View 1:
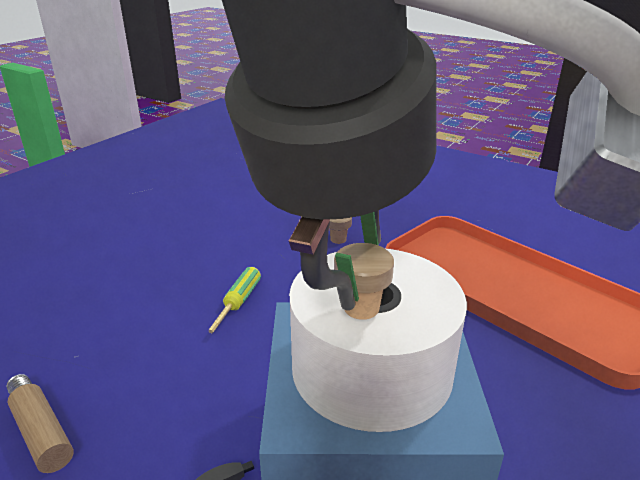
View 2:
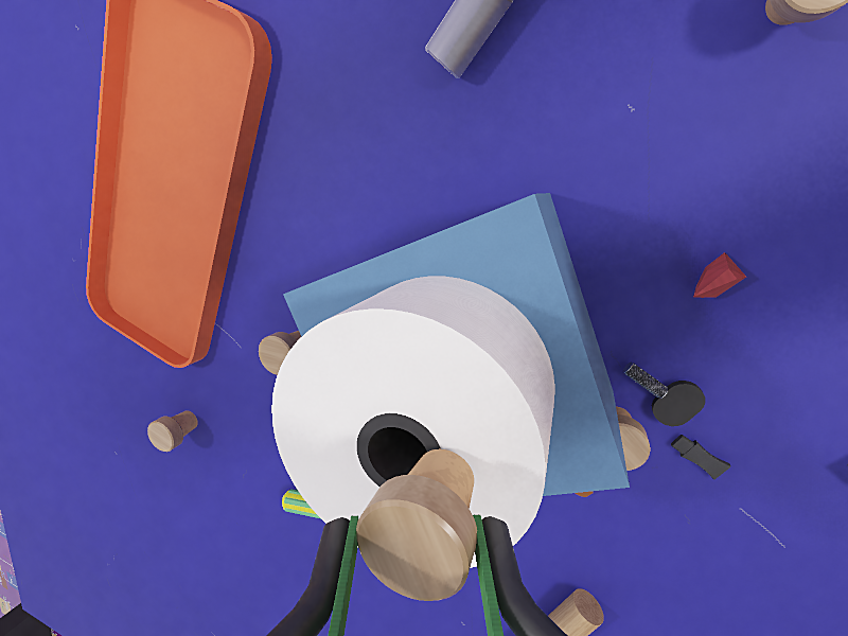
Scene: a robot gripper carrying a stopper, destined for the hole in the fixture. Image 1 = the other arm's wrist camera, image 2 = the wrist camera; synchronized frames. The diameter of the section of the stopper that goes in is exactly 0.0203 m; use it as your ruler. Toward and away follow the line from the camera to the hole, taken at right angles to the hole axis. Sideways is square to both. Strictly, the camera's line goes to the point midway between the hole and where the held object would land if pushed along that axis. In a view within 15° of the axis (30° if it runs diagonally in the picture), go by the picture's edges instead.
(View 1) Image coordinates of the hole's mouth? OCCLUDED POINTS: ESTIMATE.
(373, 293)

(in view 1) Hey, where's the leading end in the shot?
(361, 308)

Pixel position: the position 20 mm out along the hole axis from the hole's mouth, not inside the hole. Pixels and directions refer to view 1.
(375, 262)

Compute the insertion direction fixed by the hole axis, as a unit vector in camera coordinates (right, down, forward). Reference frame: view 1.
[0.00, 0.85, 0.52]

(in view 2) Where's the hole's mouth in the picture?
(398, 457)

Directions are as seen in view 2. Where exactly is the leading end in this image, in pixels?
(445, 475)

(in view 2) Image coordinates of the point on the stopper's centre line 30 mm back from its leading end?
(409, 552)

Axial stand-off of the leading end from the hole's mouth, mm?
2 mm

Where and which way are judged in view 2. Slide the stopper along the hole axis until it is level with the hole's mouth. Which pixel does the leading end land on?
(447, 471)

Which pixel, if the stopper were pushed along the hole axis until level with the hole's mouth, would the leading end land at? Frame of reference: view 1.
(361, 310)

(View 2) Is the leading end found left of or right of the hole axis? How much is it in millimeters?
Right, 15 mm

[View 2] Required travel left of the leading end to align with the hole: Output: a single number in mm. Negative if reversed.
15

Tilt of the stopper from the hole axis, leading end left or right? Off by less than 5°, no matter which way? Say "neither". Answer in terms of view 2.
neither

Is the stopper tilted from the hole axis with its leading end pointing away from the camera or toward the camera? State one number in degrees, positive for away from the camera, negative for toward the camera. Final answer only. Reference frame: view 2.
0

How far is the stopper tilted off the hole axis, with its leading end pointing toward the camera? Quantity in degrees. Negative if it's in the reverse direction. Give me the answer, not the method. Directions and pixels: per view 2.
0

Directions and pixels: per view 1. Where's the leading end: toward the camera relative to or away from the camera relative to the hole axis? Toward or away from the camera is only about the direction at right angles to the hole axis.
Toward

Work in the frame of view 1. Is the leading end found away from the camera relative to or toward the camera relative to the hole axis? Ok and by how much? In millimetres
Toward, 15 mm
